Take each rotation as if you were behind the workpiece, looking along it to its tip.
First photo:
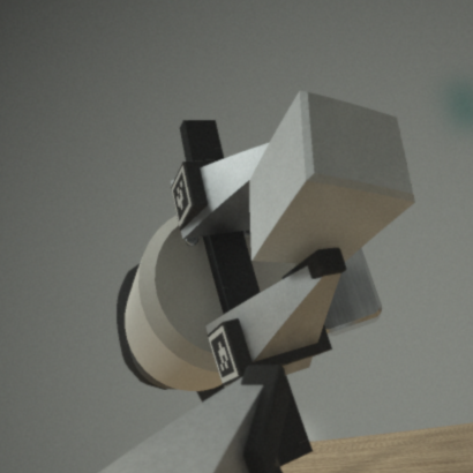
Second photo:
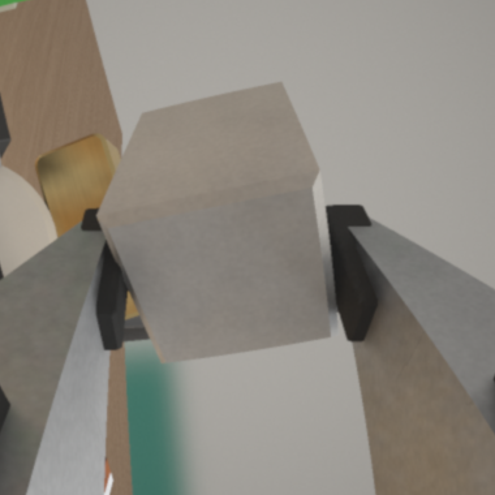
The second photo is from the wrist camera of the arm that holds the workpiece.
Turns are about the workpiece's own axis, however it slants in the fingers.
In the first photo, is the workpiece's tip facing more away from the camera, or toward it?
toward
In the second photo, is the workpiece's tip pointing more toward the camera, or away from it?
away
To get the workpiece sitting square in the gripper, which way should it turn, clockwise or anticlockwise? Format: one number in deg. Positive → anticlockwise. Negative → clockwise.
-14
